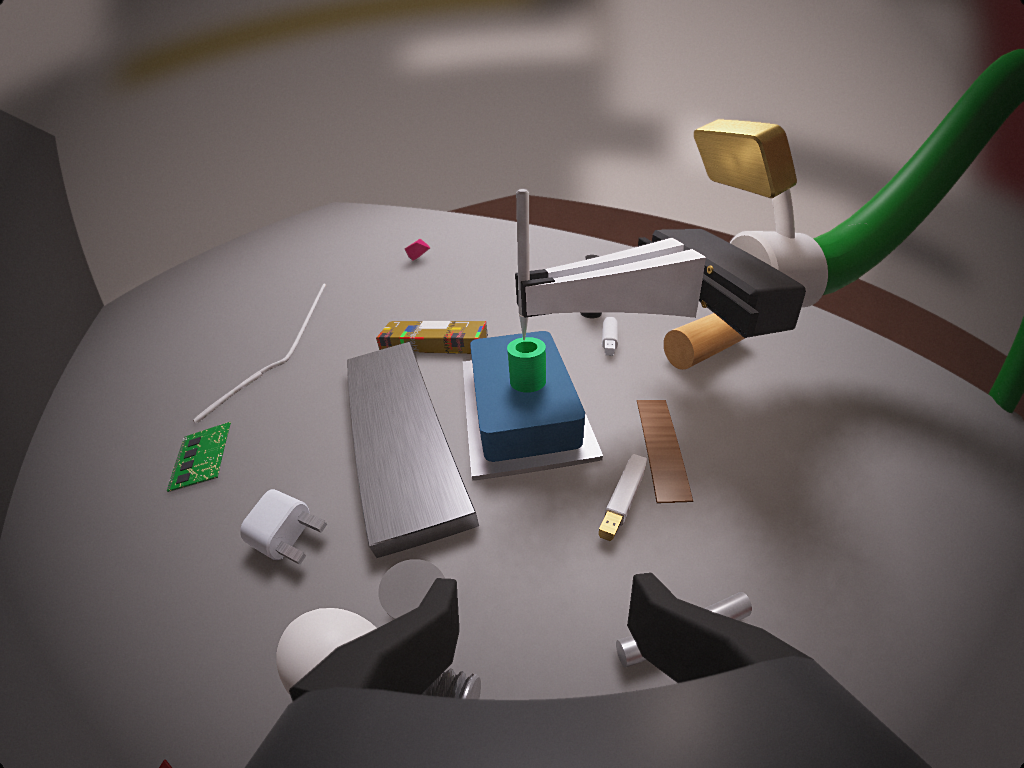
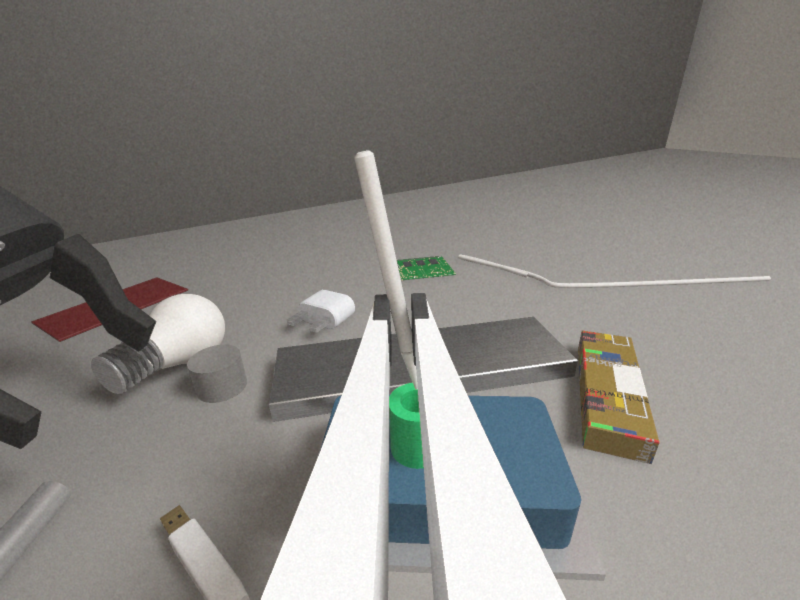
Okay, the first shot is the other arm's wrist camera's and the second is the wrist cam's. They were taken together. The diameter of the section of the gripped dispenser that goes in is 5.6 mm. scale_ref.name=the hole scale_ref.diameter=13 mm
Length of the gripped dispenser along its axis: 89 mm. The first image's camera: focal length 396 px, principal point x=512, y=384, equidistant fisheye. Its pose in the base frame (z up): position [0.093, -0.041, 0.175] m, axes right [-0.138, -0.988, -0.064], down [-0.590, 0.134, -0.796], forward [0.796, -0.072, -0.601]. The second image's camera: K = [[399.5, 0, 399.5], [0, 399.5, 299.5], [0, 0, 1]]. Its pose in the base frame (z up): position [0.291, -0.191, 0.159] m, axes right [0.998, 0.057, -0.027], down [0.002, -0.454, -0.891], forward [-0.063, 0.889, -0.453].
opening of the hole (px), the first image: x=526, y=347
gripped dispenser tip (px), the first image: x=524, y=339
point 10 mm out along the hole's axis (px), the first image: x=525, y=332
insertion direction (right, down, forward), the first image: [0.06, 0.80, 0.60]
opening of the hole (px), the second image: x=416, y=400
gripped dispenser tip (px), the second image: x=416, y=388
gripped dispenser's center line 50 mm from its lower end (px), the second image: x=390, y=272
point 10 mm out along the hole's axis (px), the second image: x=416, y=380
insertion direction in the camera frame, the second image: [0.03, 0.89, 0.45]
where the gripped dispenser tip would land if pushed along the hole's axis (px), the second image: x=416, y=398
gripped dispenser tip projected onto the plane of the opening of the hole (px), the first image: x=524, y=347
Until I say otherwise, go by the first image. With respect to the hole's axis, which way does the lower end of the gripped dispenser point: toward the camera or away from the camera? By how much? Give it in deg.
away, 9 degrees
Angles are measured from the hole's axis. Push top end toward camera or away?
away
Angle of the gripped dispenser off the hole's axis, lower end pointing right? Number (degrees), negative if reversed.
-2
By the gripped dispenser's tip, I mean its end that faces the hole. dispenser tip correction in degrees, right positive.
2
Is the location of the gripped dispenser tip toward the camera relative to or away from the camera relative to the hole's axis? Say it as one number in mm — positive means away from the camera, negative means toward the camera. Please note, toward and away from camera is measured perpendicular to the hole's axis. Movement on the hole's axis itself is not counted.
-0.2
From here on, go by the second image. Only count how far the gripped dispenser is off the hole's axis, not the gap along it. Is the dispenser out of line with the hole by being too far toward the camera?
No
